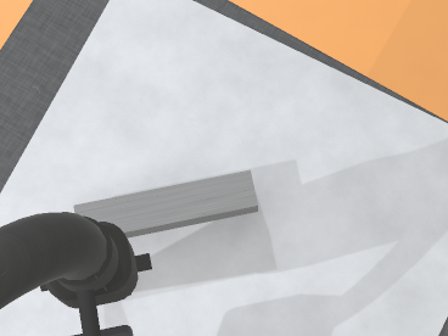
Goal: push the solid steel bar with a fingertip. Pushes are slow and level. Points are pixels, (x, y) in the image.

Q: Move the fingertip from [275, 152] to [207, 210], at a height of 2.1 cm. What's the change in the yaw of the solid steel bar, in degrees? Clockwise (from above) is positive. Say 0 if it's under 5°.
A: 13
